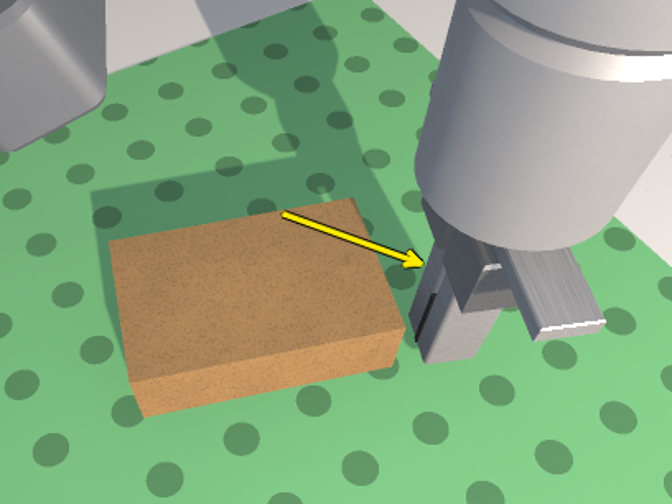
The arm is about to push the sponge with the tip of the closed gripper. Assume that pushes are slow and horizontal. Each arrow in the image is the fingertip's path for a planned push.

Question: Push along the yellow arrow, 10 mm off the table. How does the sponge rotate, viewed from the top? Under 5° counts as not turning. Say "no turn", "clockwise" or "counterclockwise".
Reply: clockwise
